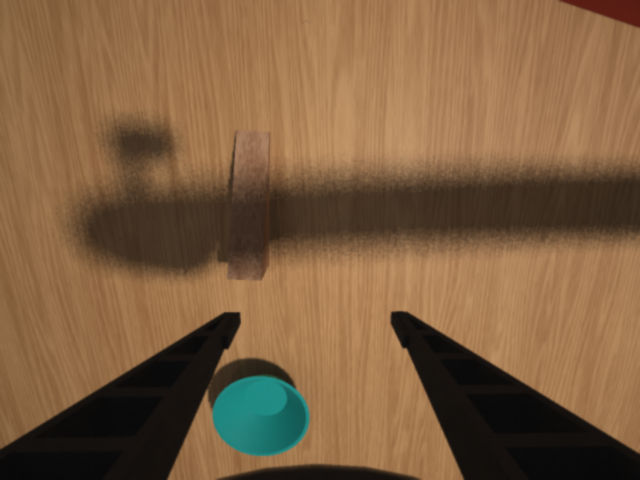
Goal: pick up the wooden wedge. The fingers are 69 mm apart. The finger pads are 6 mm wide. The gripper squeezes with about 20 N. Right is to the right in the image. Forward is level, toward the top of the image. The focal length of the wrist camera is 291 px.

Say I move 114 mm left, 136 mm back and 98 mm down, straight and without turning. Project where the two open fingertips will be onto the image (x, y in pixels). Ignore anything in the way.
(150, 401) and (228, 401)

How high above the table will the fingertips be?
46 mm

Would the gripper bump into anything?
No
